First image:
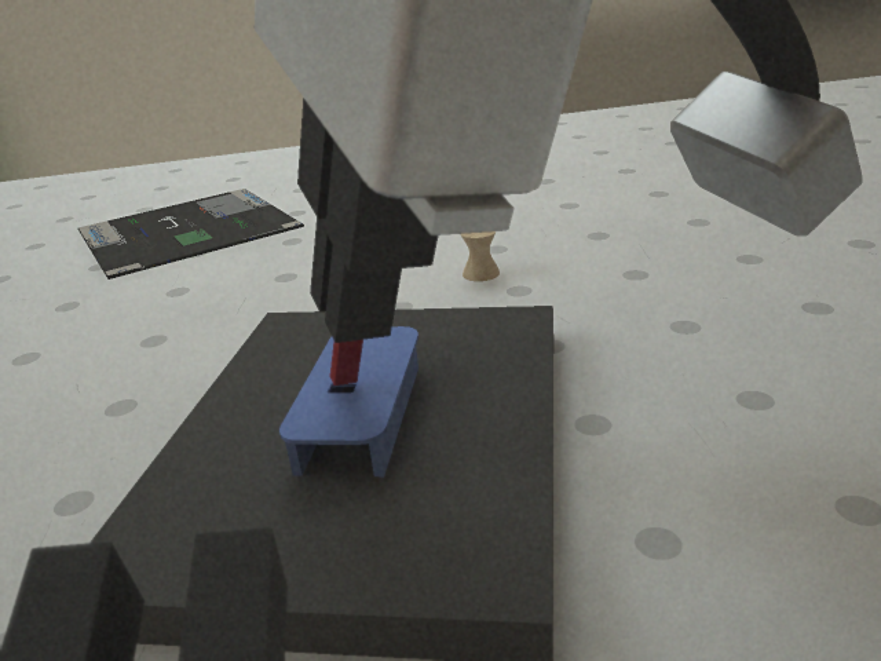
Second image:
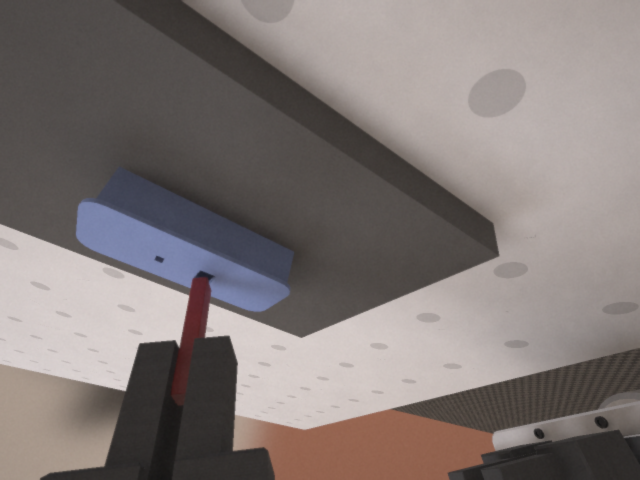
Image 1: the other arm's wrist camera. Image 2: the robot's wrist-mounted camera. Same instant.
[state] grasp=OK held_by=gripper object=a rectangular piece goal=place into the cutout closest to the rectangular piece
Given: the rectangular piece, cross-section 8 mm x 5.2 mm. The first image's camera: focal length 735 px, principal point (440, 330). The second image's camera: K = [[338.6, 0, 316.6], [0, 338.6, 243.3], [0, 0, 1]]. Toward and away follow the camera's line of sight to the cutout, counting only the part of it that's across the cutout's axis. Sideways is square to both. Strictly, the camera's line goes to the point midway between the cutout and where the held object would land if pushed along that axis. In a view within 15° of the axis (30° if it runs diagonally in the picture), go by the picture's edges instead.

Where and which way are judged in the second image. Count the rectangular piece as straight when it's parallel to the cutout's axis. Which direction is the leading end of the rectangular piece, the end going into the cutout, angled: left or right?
left

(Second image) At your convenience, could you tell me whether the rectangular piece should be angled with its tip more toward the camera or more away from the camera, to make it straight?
Toward

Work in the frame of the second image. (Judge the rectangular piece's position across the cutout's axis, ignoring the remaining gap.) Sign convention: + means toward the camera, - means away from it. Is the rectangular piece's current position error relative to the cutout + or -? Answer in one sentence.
The error is +.

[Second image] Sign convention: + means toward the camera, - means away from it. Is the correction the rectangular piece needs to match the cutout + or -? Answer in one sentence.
The correction is -.

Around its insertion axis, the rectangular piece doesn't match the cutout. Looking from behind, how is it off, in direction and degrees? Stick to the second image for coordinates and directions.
Counter-clockwise by 32.5°

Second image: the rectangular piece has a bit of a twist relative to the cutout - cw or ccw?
ccw
